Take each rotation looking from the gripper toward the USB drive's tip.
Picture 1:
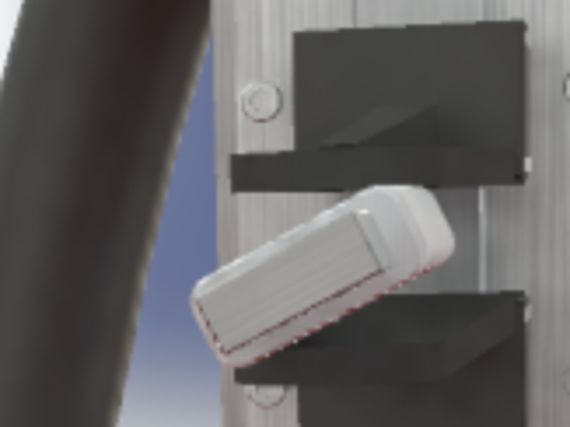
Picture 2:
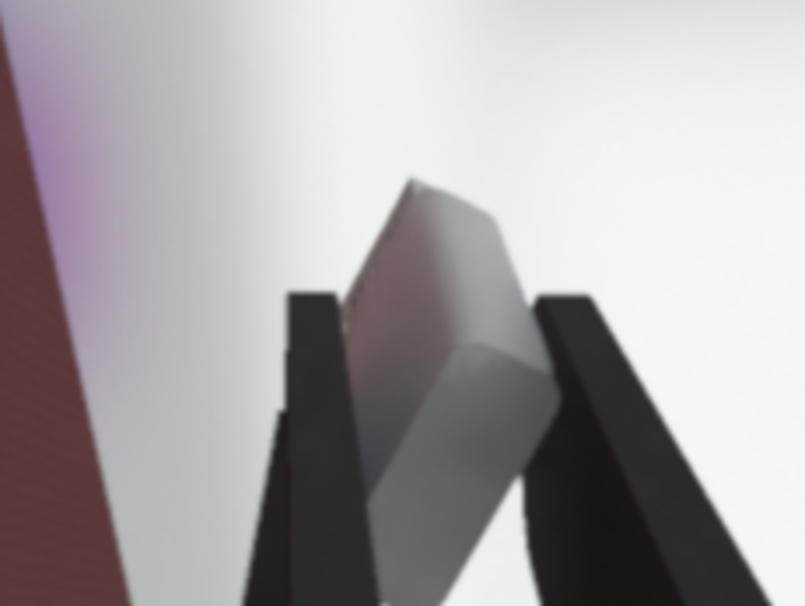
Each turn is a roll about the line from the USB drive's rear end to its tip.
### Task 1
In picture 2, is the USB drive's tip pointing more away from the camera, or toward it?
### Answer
away

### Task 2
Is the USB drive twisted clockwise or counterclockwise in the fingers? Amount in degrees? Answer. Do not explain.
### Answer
26.4° clockwise

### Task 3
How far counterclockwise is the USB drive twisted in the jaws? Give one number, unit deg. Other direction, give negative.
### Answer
-26.4
